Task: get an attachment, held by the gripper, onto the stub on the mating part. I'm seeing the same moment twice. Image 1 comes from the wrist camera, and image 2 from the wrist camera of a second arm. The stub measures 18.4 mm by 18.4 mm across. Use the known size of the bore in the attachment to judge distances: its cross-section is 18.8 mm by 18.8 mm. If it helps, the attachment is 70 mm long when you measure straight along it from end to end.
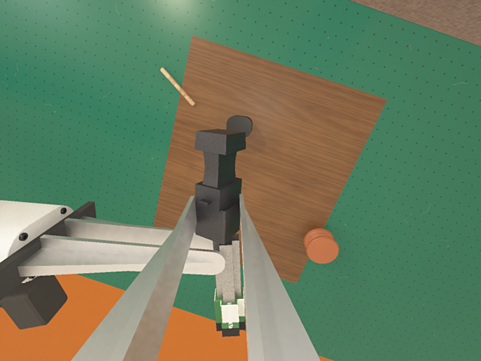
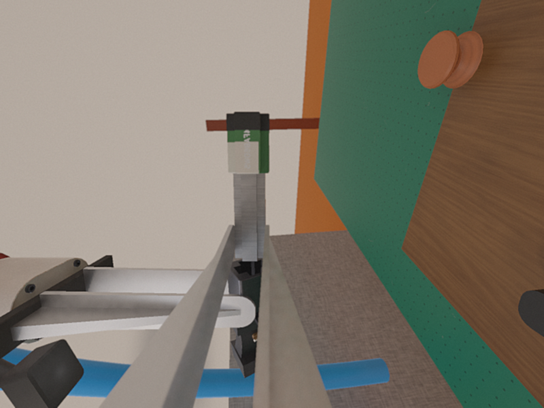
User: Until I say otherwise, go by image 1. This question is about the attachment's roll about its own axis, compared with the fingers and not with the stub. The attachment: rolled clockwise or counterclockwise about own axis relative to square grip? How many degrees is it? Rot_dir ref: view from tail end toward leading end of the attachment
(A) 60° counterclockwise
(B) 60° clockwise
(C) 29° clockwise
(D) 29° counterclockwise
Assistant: C
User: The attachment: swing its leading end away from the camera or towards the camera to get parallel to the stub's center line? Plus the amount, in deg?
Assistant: 1° away
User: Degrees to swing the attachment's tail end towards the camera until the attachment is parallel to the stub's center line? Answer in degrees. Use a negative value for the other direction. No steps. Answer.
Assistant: 1
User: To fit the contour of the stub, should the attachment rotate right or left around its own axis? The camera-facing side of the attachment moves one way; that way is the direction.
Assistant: Right
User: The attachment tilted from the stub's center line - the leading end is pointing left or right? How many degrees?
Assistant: 6° left
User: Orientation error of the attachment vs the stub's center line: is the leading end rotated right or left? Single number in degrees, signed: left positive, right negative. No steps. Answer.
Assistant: 6
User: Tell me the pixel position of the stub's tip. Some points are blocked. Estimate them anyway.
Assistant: [226, 237]
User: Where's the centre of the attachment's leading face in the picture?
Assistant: [218, 231]
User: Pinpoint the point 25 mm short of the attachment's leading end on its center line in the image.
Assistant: [219, 199]
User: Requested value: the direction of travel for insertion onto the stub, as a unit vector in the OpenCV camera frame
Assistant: [0.03, 0.94, 0.33]
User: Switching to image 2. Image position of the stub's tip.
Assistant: [251, 255]
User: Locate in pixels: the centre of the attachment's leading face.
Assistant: [250, 266]
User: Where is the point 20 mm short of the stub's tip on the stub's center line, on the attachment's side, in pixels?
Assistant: [251, 285]
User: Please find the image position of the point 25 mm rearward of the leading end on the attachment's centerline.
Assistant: [252, 301]
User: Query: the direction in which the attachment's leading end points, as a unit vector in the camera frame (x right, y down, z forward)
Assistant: [-0.02, -0.96, -0.27]
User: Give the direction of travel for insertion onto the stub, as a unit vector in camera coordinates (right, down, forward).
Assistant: [0.00, -0.98, -0.18]
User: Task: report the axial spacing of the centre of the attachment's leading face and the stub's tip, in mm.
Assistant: 5.0
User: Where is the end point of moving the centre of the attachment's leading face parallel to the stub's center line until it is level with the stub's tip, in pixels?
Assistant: [250, 258]
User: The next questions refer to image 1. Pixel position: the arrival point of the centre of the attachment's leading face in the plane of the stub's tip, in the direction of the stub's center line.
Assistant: [218, 237]
